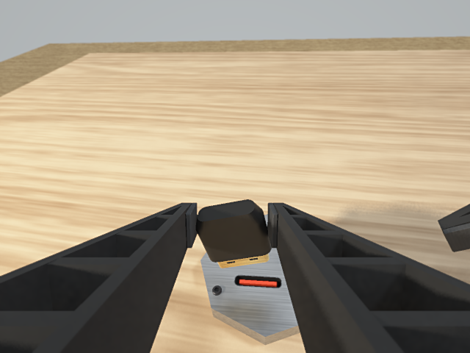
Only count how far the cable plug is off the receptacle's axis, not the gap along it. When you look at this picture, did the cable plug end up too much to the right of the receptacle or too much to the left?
left
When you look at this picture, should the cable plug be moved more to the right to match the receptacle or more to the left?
right
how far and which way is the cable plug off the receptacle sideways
6.9 mm left
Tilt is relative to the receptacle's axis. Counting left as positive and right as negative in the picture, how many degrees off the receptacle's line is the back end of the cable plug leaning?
10°
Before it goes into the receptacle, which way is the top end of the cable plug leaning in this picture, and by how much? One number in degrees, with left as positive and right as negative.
10°
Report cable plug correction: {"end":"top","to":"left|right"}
{"end":"top","to":"right"}
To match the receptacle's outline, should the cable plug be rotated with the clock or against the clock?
with
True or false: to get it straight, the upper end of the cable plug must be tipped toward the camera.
True
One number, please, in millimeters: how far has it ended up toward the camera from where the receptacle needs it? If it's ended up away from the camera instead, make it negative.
+1.7 mm
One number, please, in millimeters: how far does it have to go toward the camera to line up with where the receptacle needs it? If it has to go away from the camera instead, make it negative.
-1.7 mm
